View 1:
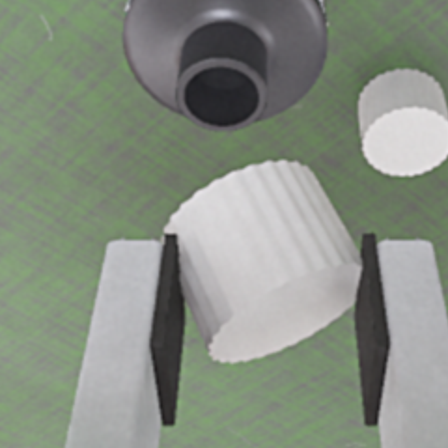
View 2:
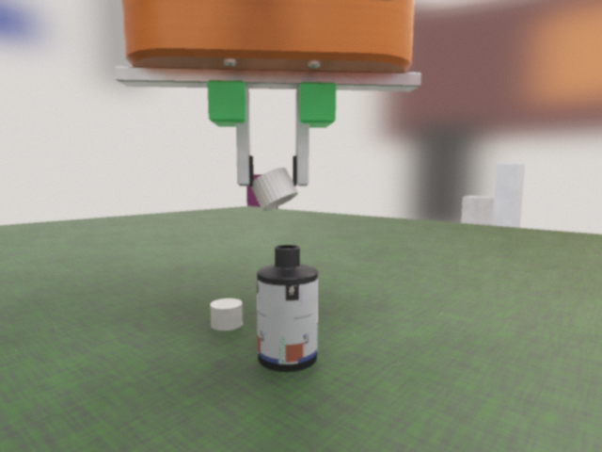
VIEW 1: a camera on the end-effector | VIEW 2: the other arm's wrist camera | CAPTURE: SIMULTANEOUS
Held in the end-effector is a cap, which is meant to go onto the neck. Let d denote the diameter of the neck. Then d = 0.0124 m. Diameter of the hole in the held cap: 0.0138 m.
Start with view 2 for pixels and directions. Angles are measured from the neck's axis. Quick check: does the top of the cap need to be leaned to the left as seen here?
No.
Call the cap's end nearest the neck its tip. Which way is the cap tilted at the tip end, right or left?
Right
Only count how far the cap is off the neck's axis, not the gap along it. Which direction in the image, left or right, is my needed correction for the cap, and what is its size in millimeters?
Right, 3 mm
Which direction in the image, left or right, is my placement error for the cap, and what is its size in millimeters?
Left, 3 mm
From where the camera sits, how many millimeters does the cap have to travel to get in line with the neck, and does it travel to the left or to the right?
3 mm, to the right
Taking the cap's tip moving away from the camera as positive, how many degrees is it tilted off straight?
-15°
